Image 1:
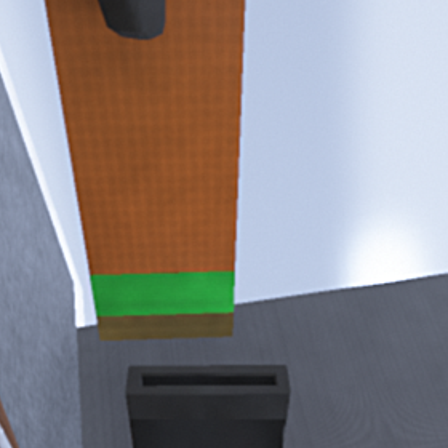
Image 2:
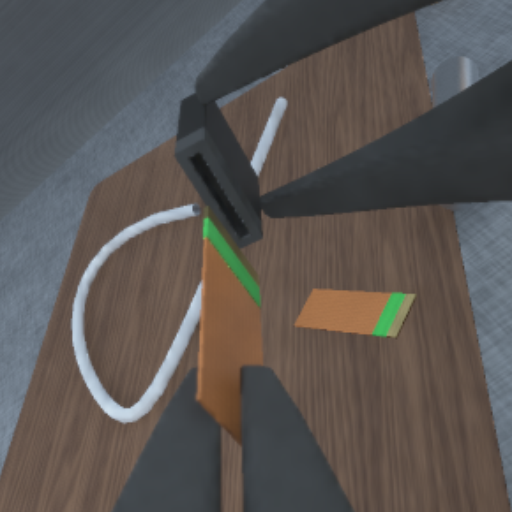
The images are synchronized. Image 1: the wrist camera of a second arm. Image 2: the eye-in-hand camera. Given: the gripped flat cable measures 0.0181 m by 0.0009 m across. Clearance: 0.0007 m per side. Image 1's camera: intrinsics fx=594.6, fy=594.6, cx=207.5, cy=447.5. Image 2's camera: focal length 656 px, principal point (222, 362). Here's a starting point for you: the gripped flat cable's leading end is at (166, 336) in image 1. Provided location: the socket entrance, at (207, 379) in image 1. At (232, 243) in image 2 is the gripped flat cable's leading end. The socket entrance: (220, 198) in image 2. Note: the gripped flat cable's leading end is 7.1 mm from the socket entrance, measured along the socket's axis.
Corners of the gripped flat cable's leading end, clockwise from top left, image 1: (100, 337), (232, 332), (232, 336), (100, 341)
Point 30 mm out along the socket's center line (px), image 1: (208, 167)
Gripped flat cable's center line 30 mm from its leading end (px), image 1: (151, 92)
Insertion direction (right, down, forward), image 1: [0.00, 0.67, 0.74]
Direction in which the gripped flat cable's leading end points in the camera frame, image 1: [0.00, 0.67, 0.74]
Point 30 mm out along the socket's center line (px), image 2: (219, 296)
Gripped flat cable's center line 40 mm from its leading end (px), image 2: (235, 400)
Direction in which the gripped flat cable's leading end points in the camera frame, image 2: [0.00, -0.69, 0.72]
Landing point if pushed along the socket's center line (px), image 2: (232, 222)
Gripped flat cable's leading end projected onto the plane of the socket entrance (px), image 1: (169, 376)
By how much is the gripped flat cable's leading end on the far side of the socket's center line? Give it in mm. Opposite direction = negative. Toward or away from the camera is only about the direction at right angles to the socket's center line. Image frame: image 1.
0.8
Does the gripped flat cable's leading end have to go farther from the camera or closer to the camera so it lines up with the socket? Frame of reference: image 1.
Closer
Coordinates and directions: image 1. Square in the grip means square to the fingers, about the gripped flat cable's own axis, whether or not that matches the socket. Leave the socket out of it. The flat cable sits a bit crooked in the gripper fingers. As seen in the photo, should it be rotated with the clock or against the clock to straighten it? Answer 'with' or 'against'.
with
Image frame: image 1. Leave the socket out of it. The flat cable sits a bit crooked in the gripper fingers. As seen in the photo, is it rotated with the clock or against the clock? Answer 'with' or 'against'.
against
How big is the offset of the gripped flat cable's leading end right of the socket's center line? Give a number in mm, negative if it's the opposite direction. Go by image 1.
-5.6
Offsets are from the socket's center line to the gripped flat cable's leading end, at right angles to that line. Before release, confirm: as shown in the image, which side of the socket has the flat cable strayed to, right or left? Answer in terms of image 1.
Left
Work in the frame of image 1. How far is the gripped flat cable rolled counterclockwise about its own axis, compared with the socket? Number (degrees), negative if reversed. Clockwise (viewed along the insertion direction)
3
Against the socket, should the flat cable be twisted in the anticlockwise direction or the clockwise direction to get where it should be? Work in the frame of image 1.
clockwise
